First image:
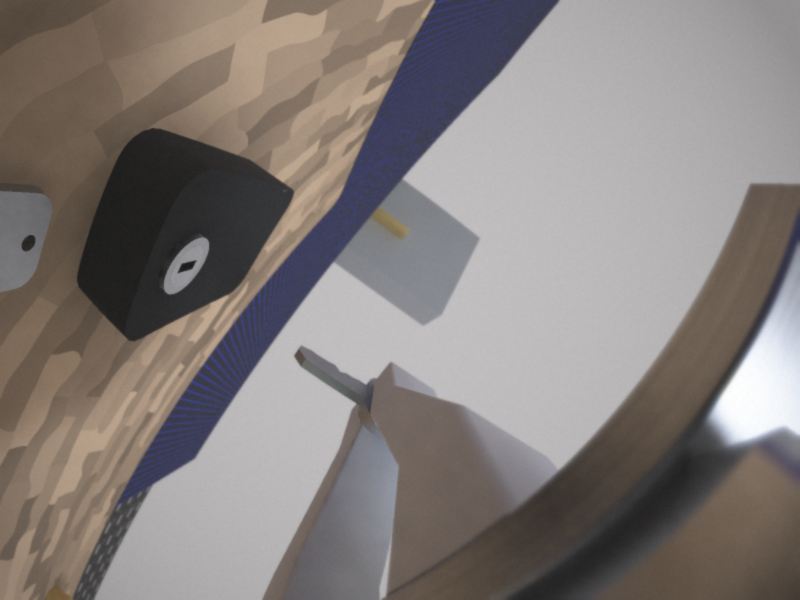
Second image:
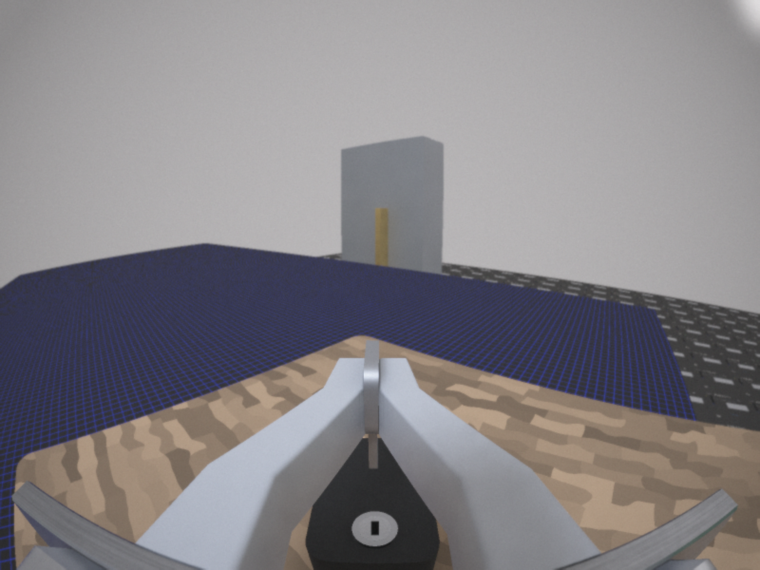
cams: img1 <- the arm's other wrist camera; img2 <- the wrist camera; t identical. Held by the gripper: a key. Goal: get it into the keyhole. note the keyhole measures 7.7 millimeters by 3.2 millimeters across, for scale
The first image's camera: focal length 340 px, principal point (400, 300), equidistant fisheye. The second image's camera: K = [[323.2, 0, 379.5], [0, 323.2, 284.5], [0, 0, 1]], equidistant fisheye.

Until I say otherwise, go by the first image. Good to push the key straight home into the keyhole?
Yes. It's lined up and straight, so slide it straight in.
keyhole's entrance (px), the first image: (187, 266)
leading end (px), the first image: (297, 350)
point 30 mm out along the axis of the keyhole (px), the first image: (270, 331)
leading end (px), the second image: (373, 466)
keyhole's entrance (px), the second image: (374, 528)
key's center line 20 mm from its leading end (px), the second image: (372, 421)
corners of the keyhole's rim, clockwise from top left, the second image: (371, 520), (378, 521), (378, 535), (370, 535)
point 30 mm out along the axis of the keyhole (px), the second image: (374, 483)
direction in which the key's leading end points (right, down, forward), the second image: [0.00, 0.97, 0.23]
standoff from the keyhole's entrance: 38.6 mm
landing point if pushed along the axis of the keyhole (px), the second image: (374, 528)
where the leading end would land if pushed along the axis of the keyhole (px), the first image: (187, 265)
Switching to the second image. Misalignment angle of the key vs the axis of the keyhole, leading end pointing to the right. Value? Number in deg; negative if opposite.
0
